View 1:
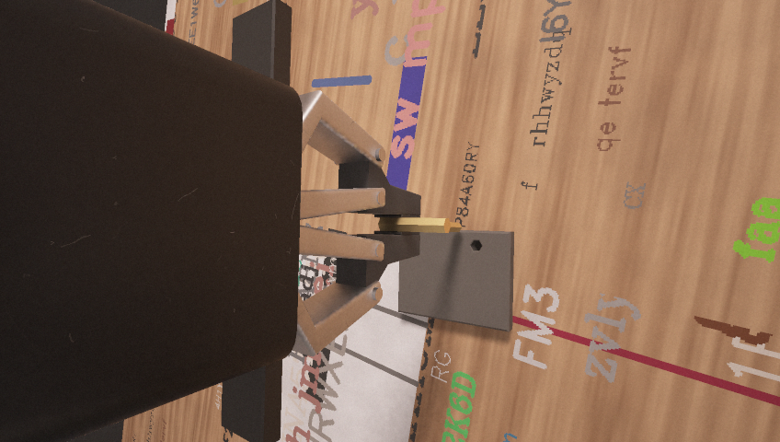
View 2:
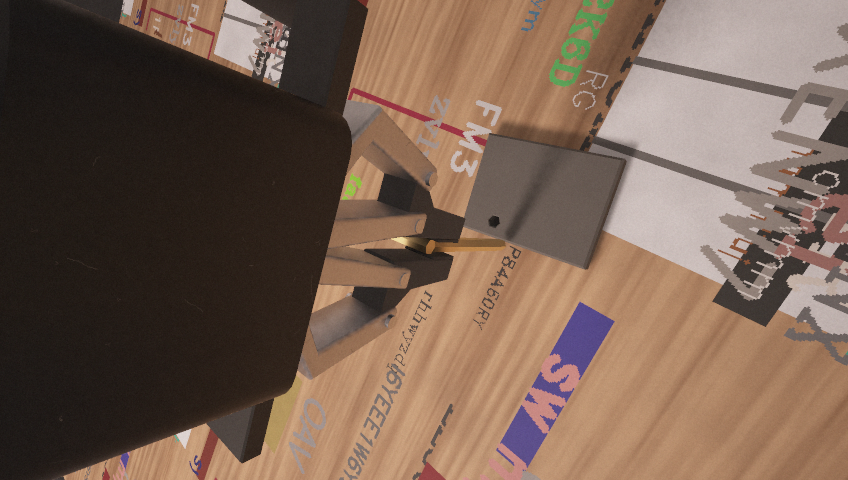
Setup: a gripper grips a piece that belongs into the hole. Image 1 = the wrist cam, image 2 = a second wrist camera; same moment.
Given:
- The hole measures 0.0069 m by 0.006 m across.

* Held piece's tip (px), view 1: [457, 227]
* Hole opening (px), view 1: [476, 245]
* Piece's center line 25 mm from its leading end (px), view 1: [439, 226]
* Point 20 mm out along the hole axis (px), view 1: [463, 247]
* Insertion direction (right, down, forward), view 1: [0.54, 0.02, 0.84]
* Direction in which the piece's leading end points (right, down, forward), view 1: [0.54, 0.03, 0.84]
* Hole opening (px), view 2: [494, 221]
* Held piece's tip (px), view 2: [500, 244]
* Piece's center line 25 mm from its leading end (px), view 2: [480, 244]
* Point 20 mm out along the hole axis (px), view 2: [478, 218]
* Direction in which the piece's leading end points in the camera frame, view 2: [0.55, 0.02, 0.83]
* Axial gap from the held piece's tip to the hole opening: 4.9 mm
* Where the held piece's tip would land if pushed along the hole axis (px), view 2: [504, 244]
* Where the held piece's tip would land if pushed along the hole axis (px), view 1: [460, 227]
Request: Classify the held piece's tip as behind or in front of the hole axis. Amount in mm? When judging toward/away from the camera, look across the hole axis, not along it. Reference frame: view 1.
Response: 9.2 mm behind
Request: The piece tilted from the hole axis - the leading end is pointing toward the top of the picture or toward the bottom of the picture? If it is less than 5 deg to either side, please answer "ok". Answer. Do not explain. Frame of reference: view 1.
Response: ok
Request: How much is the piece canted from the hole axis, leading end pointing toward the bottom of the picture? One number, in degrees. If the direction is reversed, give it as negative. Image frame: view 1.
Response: 0
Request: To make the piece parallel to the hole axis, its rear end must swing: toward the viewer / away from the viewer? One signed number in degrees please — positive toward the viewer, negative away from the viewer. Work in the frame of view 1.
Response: 0
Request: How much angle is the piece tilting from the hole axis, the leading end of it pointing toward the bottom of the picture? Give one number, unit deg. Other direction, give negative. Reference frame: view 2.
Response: 0
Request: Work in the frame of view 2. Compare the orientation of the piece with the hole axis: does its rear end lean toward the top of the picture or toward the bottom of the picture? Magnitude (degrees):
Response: 0 deg
